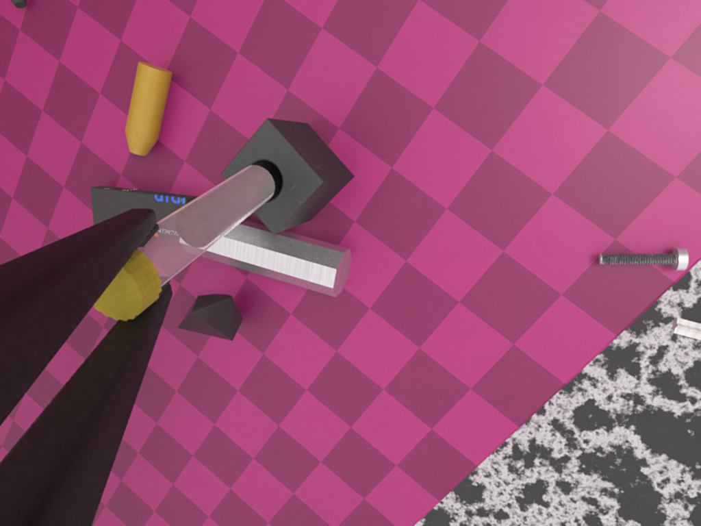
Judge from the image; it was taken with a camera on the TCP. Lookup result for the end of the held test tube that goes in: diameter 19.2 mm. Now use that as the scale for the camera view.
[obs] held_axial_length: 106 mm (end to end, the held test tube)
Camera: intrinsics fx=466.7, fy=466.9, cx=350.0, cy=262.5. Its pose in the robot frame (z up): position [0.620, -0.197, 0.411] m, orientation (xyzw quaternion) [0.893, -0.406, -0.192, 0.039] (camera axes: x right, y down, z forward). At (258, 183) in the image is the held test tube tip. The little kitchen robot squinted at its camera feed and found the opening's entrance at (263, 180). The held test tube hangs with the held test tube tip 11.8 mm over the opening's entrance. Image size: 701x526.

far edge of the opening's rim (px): (245, 183)
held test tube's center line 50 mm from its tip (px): (204, 221)
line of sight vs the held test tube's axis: 33 degrees
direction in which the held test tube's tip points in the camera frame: [0.28, -0.46, 0.84]
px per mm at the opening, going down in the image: 1.9
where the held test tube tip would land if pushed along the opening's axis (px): (269, 181)
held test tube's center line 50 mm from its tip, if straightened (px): (197, 191)
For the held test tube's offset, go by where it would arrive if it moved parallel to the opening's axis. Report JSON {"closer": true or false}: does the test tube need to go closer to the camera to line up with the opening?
{"closer": false}
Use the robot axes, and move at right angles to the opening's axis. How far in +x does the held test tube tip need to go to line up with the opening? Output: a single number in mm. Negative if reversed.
-1.8
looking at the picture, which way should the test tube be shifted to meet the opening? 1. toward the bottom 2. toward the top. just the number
2
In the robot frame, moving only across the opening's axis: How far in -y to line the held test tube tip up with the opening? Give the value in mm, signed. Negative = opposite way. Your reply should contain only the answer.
-2.9
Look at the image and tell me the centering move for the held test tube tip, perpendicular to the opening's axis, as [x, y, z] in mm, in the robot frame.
[-1.8, 2.9, 0.0]
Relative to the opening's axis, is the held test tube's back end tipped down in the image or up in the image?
down
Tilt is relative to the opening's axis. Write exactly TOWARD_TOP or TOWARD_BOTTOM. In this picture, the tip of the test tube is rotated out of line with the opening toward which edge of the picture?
TOWARD_TOP
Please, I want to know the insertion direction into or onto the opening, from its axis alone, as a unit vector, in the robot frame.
[0.00, 0.00, -1.00]
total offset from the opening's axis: 3.4 mm
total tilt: 14 degrees
